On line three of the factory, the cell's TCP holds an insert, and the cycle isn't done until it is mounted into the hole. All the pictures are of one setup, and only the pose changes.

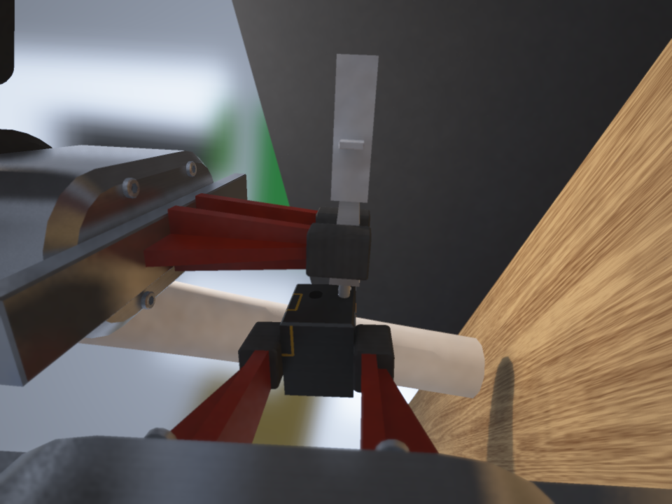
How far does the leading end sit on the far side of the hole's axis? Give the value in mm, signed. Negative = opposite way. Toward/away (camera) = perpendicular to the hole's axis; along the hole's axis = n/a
-0.9

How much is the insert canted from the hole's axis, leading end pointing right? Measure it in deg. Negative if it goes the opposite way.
-3.3

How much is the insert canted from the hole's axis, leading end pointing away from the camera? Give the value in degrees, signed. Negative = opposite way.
1.1
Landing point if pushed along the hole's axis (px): (344, 295)
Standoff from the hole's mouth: 0.3 mm

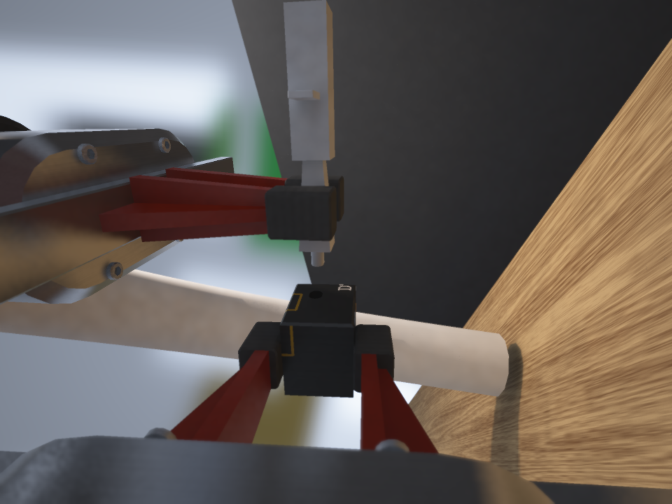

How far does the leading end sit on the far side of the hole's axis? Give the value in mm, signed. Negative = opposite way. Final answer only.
-1.8

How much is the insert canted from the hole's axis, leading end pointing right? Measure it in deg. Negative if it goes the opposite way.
0.2

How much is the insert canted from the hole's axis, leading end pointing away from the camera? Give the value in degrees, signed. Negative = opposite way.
-0.3
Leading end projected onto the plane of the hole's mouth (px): (319, 297)
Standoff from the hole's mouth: 11.3 mm

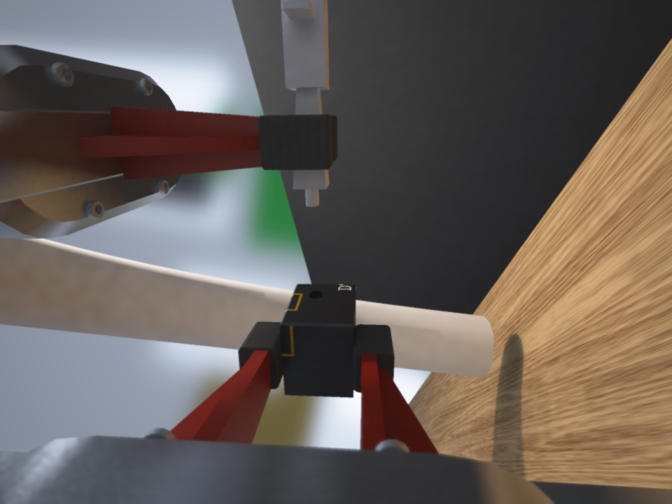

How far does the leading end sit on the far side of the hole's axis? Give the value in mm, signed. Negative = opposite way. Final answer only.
0.0

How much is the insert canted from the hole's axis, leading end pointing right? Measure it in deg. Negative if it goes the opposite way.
0.0

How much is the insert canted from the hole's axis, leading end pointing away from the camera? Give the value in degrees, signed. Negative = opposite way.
0.0
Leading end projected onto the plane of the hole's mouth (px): (315, 294)
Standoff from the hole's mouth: 29.0 mm

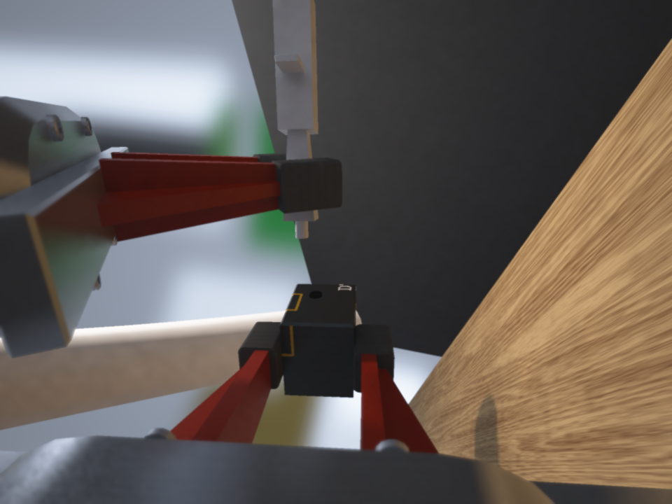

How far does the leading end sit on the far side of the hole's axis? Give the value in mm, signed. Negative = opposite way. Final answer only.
2.1

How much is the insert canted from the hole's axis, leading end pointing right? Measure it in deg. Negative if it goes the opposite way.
-0.8

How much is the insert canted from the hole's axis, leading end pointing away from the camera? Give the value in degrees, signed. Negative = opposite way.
-9.9
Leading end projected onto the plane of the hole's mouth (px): (304, 292)
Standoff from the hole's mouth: 18.5 mm

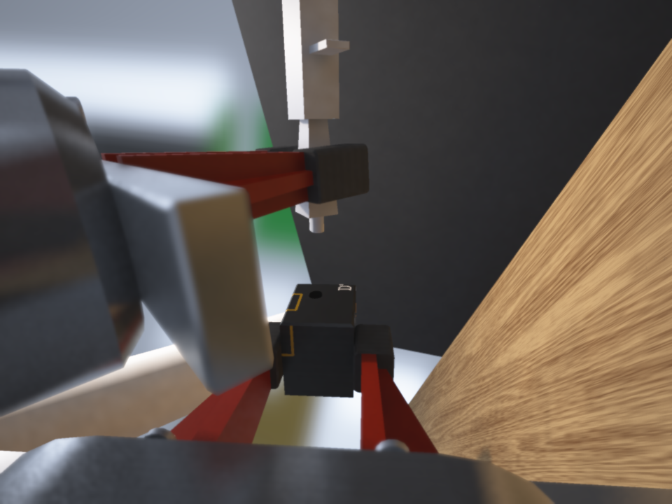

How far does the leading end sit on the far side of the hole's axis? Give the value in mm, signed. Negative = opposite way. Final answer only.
-1.2

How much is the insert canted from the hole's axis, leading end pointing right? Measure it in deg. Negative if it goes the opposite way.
0.0

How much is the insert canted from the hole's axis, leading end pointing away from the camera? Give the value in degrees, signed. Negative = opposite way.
0.0
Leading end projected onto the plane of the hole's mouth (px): (319, 296)
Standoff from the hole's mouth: 21.5 mm

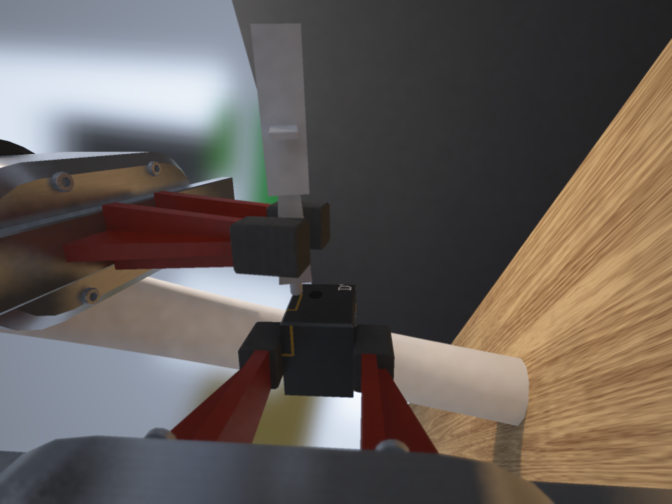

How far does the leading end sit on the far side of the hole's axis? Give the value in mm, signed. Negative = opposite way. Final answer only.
-6.8

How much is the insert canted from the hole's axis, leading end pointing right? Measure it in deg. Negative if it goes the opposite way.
0.8

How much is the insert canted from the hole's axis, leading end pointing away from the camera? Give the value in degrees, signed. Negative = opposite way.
7.2
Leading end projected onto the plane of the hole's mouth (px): (297, 305)
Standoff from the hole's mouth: 5.0 mm

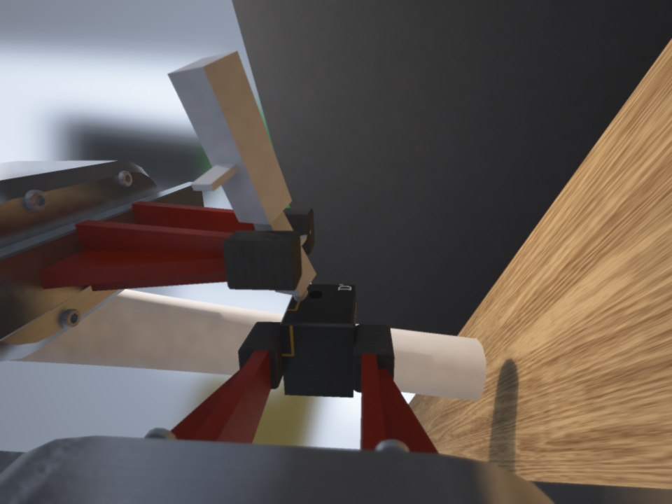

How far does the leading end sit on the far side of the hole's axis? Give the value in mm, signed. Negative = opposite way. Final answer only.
-3.4

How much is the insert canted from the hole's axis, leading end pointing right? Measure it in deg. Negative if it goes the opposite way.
14.5

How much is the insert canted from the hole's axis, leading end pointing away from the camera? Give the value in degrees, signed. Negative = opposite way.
16.8
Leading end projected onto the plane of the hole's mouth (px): (301, 300)
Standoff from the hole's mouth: 1.6 mm

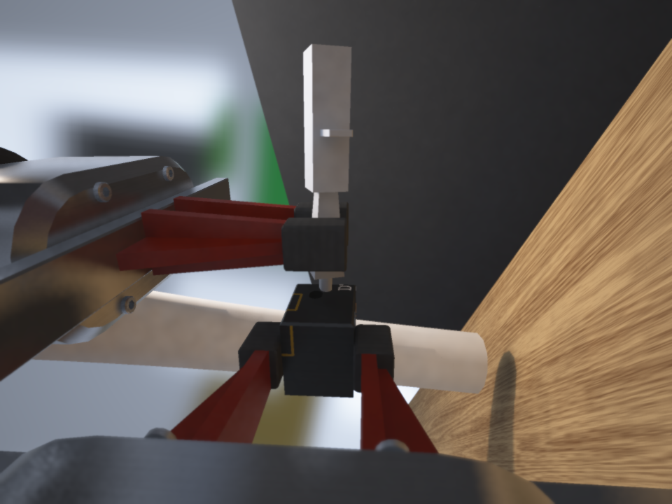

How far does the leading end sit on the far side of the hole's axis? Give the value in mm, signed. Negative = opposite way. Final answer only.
-1.1

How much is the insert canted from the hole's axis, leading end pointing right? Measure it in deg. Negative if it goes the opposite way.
-1.6

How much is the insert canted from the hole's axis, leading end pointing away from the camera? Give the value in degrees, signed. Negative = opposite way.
-1.3
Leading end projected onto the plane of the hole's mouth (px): (325, 295)
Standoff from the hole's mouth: 2.5 mm
